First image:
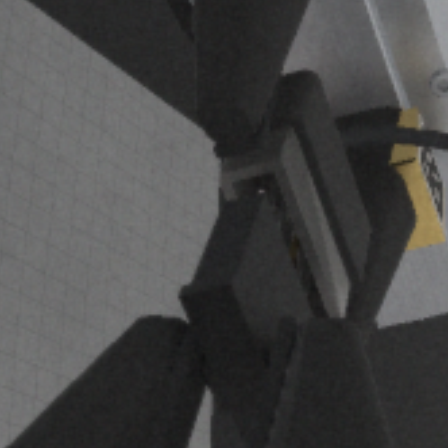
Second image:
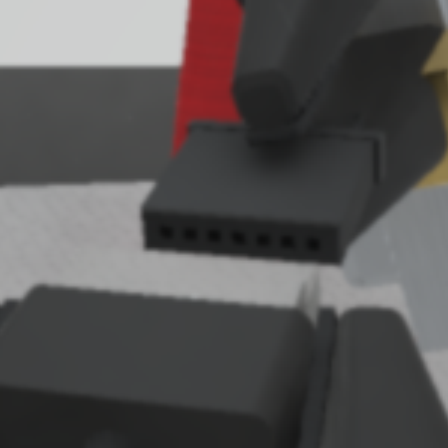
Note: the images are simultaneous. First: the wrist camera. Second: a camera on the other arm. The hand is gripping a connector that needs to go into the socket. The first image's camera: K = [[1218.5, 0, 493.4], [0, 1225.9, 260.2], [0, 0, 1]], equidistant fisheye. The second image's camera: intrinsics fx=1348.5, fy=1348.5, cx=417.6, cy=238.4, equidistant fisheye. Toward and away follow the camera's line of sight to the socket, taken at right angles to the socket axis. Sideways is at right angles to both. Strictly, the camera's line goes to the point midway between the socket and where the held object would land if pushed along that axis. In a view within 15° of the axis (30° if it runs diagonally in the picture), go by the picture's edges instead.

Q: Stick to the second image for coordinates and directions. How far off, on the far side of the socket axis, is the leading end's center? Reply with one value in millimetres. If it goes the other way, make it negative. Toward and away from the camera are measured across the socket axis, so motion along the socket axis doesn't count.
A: -1.9
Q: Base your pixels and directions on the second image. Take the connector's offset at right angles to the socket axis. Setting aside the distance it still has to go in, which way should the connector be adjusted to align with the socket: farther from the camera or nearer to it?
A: Farther
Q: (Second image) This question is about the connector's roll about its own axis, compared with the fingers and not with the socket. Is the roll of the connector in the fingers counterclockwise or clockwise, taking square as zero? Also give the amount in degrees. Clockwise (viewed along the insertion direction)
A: Counterclockwise, 15°
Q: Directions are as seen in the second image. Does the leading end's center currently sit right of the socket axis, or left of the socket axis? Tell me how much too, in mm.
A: Right, 1.0 mm
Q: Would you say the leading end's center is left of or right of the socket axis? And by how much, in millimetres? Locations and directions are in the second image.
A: Right, 1.0 mm
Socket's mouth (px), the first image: [281, 252]
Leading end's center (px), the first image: [275, 274]
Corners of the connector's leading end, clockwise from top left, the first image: [223, 201], [265, 190], [325, 343], [285, 352]
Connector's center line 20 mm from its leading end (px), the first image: [246, 377]
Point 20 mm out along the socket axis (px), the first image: [254, 346]
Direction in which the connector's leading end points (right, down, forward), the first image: [-0.01, -0.50, 0.87]
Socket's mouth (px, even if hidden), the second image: [198, 292]
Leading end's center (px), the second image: [238, 238]
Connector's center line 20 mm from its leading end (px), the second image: [284, 150]
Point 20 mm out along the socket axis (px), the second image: [250, 194]
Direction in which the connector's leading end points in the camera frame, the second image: [-0.14, 0.49, -0.86]
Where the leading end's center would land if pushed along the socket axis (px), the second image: [215, 282]
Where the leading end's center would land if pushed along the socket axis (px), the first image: [286, 237]
